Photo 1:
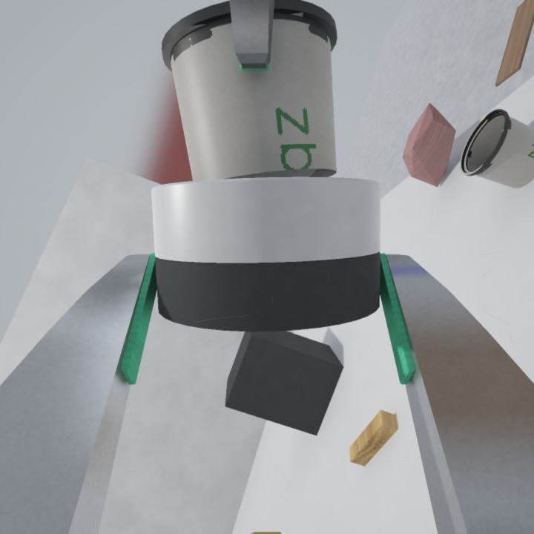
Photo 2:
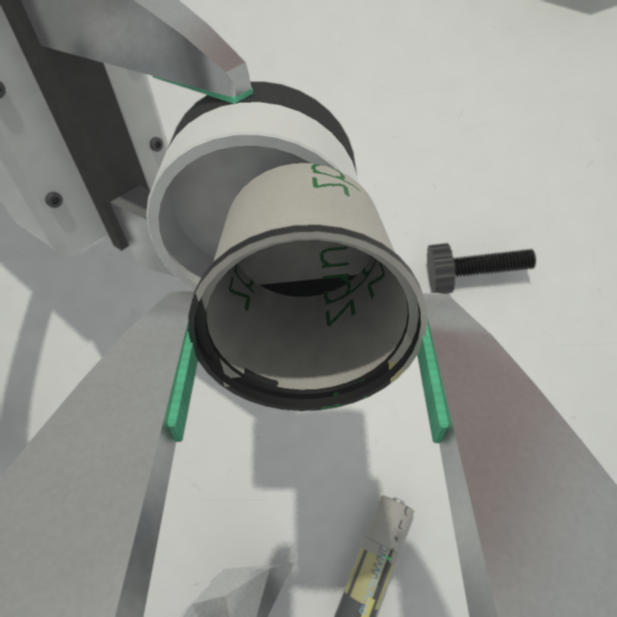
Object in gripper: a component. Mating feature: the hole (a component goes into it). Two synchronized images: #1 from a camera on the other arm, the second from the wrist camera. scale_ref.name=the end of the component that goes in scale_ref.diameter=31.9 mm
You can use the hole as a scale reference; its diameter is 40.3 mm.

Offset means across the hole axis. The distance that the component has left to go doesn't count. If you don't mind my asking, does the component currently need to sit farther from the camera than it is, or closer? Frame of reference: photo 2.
farther

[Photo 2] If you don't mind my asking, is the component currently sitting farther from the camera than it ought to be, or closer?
closer

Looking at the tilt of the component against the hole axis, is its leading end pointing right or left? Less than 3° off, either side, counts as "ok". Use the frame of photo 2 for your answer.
ok

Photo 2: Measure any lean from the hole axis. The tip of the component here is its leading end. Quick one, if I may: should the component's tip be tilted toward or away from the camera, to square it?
Toward

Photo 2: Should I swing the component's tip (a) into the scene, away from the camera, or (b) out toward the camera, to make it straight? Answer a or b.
b
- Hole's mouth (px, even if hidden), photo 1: [266, 187]
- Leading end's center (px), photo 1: [265, 182]
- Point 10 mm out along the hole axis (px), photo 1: [264, 136]
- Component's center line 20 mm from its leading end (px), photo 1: [254, 91]
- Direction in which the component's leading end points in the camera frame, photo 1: [0.12, 0.99, 0.08]
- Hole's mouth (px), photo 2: [256, 235]
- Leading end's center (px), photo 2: [303, 237]
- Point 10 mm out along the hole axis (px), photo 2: [253, 266]
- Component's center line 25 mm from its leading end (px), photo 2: [307, 315]
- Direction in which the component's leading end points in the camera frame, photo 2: [-0.04, -0.64, 0.77]
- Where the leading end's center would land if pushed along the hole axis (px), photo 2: [303, 232]
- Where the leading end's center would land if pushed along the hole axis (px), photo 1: [265, 190]
